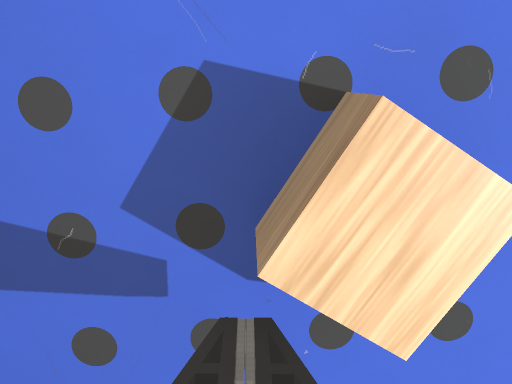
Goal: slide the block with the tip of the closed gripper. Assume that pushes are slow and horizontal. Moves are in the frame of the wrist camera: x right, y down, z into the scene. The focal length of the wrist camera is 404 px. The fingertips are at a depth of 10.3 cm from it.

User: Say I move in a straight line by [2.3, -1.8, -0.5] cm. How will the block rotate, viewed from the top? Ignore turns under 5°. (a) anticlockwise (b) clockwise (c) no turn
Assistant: c
